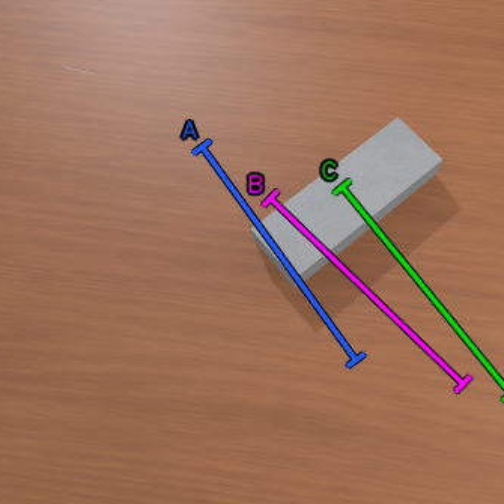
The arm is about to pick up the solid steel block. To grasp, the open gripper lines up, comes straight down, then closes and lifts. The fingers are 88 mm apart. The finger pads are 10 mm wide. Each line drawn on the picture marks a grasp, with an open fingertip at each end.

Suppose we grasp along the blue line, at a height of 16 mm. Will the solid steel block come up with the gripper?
No.
